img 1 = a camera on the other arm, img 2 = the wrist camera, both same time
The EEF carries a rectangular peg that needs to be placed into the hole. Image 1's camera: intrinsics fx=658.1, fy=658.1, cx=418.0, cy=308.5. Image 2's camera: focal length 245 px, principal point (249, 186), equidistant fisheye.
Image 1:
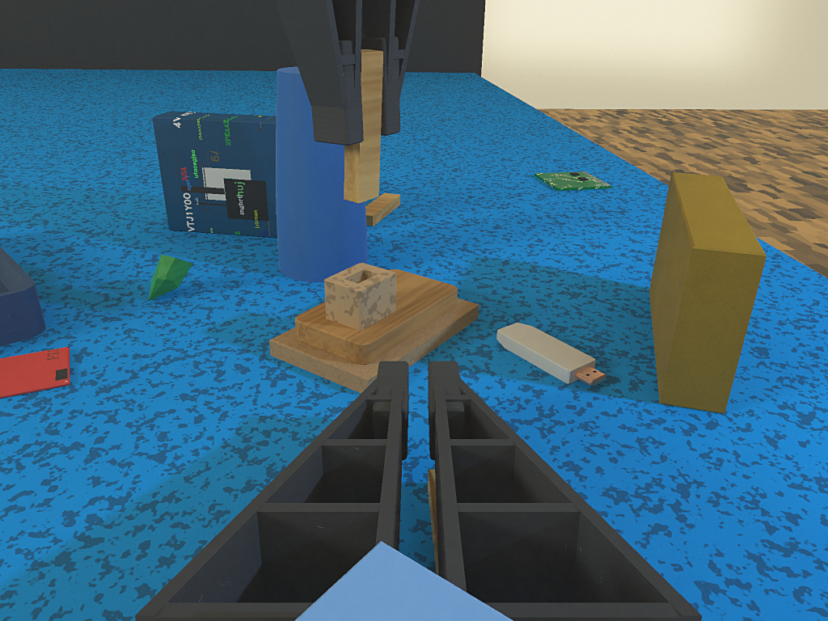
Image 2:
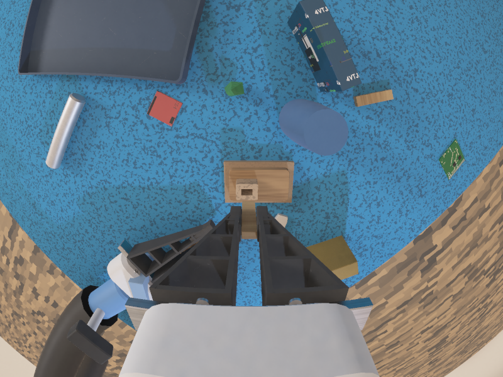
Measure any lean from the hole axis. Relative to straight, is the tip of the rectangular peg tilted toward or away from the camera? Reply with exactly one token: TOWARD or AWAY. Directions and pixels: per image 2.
TOWARD

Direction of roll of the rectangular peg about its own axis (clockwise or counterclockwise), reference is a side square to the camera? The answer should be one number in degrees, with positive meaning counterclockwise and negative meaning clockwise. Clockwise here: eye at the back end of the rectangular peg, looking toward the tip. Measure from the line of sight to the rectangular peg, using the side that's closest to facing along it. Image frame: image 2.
-1.2
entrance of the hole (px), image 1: (360, 276)
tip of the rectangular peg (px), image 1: (361, 198)
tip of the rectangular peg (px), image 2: (248, 204)
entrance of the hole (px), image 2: (246, 192)
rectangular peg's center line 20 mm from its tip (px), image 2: (248, 216)
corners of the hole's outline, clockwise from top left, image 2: (241, 189), (252, 188), (252, 195), (241, 195)
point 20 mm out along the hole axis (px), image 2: (246, 200)
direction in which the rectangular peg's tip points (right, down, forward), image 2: [-0.01, -0.40, 0.92]
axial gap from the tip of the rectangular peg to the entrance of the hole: 28.0 mm
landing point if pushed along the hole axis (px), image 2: (248, 192)
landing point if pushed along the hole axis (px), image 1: (363, 274)
